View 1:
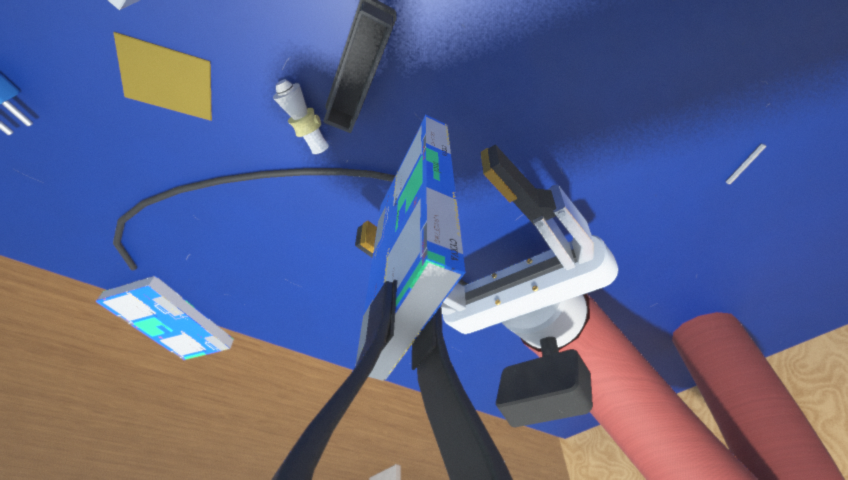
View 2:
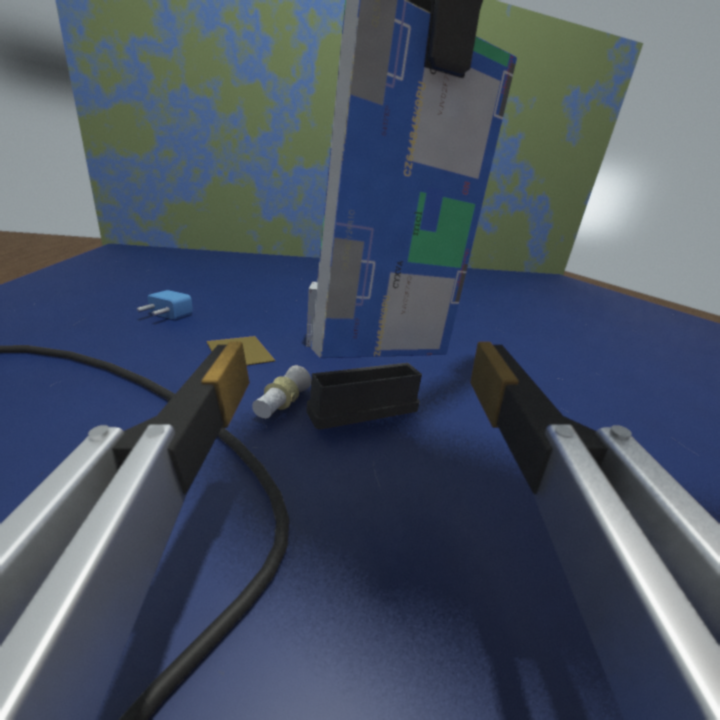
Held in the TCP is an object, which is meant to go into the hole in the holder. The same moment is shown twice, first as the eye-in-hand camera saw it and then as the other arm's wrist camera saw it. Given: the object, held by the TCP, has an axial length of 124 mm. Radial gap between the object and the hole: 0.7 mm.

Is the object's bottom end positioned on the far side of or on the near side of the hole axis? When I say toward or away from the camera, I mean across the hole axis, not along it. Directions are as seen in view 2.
near side
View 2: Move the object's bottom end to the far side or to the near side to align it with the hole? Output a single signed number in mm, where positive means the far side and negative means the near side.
52
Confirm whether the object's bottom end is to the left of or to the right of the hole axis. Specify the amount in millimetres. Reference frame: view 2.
6 mm right
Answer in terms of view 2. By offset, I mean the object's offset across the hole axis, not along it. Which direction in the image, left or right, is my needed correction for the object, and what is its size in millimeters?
Left, 6 mm
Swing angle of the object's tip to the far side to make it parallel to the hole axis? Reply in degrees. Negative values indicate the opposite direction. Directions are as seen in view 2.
5
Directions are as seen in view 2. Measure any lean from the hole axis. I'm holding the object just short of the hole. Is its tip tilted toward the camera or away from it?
Toward the camera.
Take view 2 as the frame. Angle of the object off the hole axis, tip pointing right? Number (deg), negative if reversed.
-1
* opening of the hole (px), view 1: (355, 78)
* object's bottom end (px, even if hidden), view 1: (411, 167)
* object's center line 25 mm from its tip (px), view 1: (410, 188)
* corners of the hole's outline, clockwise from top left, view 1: (362, 15), (387, 28), (348, 129), (327, 120)
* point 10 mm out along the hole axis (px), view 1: (353, 84)
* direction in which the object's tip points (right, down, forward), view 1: [0.00, -0.61, 0.79]
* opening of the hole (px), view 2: (368, 374)
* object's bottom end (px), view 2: (382, 351)
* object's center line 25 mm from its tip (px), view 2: (391, 300)
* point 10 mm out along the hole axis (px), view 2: (370, 360)
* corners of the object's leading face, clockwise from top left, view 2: (311, 348), (430, 346), (445, 354), (321, 358)
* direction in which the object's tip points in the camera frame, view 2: [-0.14, 0.93, 0.34]
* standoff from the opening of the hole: 39 mm
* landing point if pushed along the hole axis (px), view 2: (372, 419)
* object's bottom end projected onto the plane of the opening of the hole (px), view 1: (411, 136)
